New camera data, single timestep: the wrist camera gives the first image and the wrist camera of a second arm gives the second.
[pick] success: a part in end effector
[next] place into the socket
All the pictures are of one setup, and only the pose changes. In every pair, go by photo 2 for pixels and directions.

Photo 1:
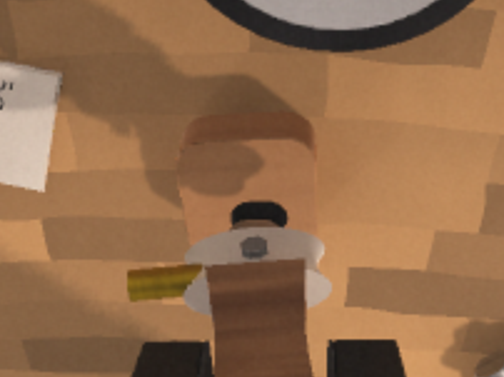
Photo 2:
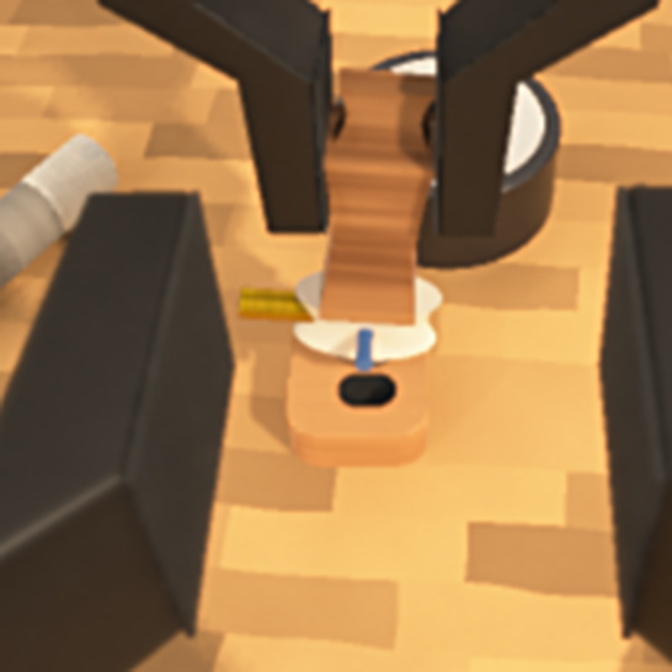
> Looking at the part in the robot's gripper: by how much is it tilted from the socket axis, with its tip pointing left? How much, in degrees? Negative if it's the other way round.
+5.1
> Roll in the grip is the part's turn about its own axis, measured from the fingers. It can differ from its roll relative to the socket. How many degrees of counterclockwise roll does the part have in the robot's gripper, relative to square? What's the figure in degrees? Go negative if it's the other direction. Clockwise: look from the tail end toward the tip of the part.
0.0
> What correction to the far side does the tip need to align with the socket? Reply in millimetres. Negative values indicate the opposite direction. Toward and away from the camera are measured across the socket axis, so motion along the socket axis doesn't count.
-2
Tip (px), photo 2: (363, 353)

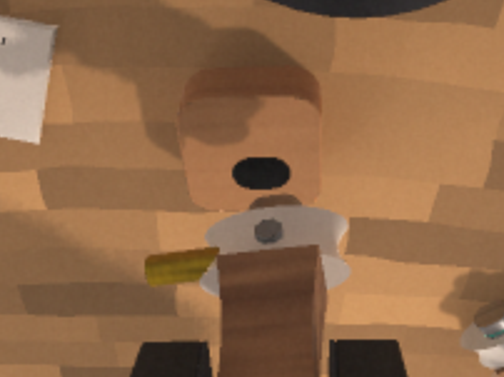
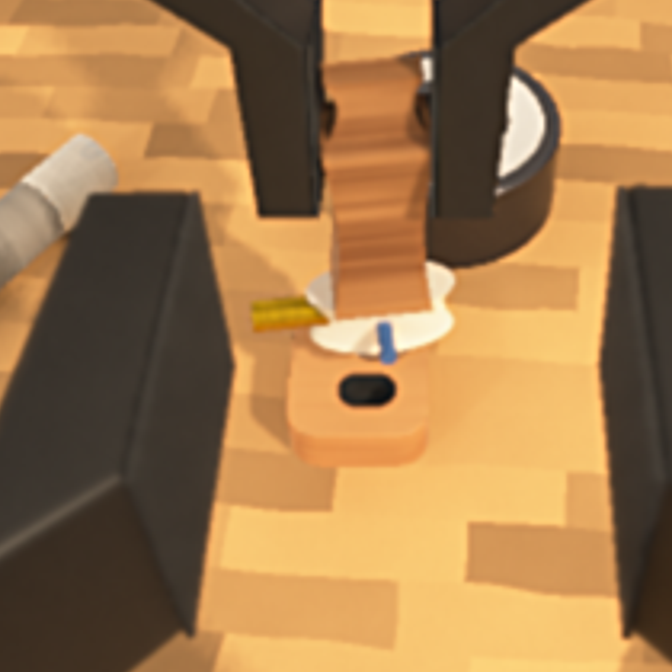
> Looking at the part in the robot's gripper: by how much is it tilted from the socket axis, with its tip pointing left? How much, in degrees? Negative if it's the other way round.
+0.1
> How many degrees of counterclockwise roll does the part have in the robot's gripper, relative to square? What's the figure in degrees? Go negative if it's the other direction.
+7.4
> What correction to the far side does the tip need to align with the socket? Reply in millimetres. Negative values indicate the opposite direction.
-1
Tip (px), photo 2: (382, 346)

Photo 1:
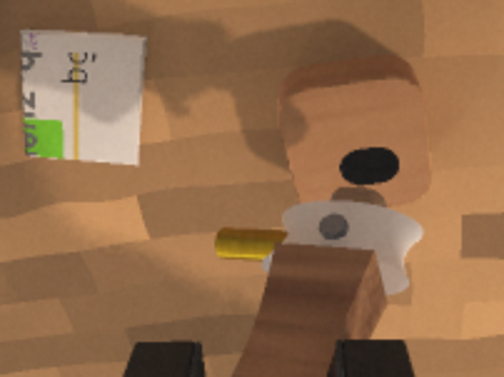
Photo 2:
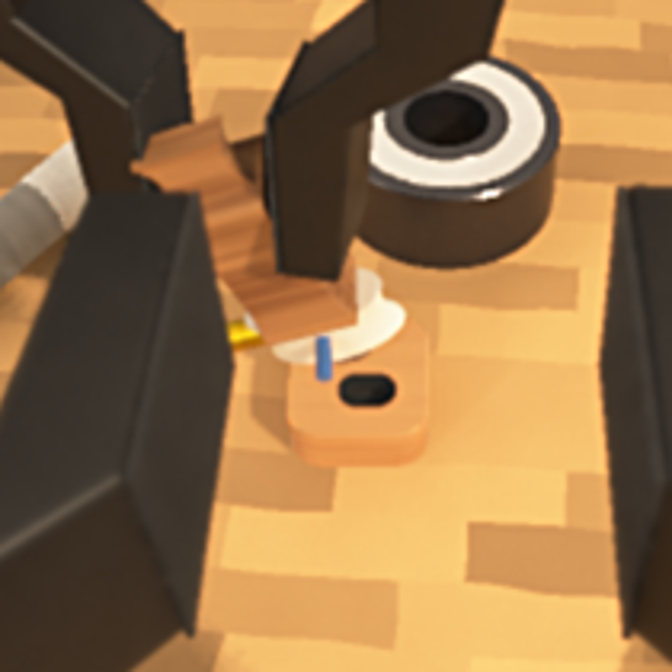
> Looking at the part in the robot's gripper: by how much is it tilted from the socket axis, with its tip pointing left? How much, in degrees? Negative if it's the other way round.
-20.4
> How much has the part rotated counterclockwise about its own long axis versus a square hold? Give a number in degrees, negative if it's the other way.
+14.4
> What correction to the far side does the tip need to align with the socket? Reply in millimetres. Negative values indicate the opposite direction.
-1
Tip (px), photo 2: (350, 345)

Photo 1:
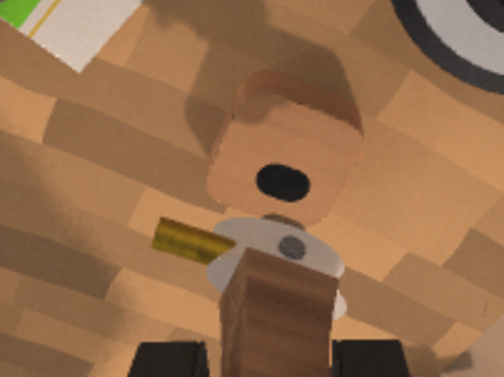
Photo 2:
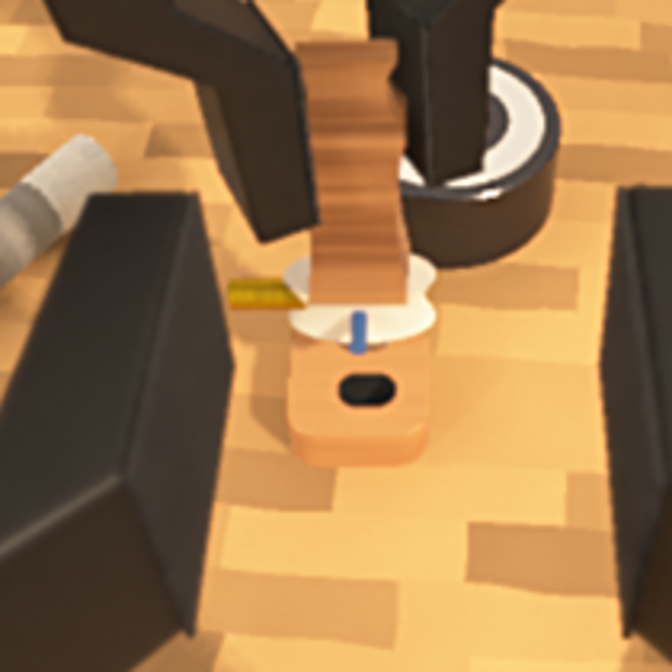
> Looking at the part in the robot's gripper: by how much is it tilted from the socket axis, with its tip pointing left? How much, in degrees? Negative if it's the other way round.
-0.4
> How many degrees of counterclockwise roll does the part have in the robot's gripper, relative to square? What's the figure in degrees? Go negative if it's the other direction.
-25.1
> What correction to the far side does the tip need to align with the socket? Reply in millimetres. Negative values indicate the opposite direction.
0
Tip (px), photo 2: (363, 337)

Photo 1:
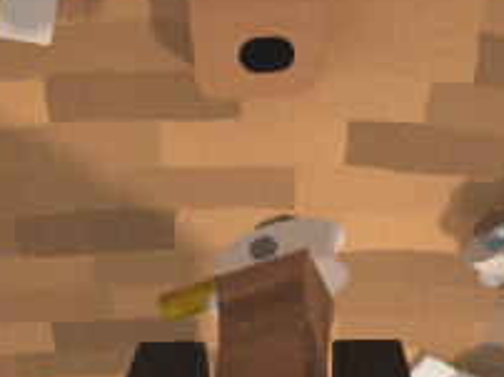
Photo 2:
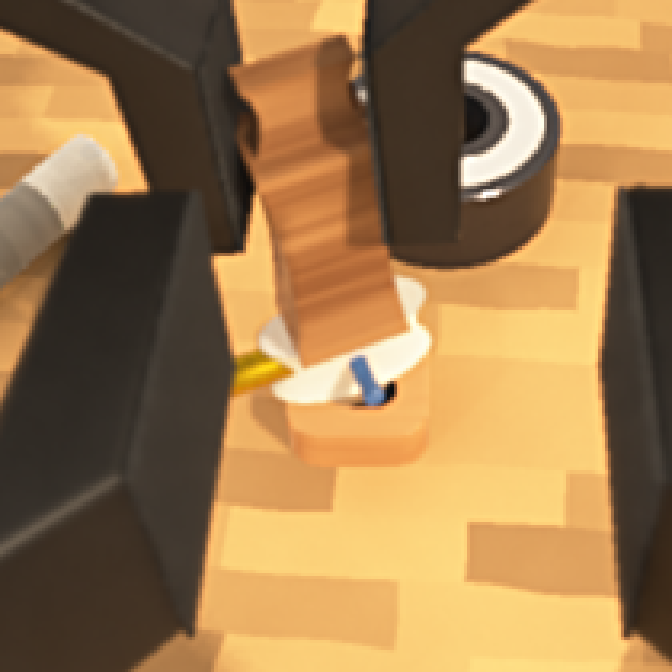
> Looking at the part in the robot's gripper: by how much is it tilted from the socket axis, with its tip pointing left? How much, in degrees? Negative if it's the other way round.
-4.4
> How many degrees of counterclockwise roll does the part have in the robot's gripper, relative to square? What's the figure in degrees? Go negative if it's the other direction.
+21.3
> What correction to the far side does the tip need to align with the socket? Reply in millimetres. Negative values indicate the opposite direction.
+21
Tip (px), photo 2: (355, 385)

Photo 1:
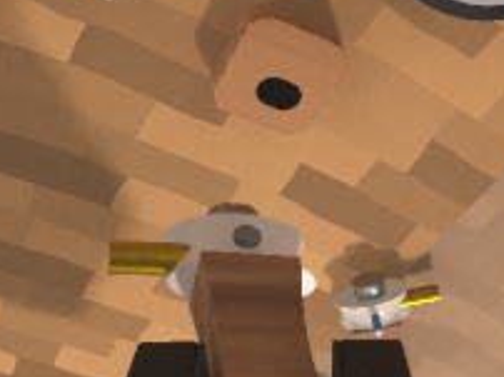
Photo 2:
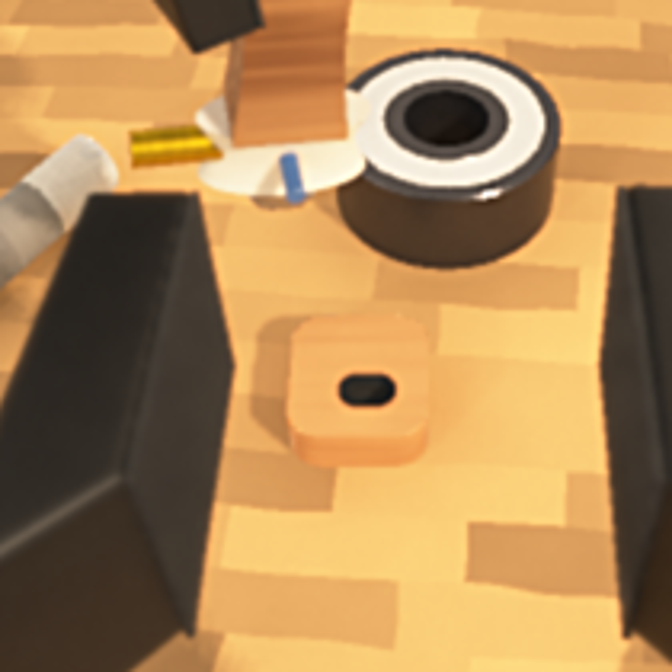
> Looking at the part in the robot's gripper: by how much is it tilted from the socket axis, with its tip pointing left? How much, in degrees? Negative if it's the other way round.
+6.5
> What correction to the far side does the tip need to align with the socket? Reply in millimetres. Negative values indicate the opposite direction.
+1
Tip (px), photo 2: (280, 194)
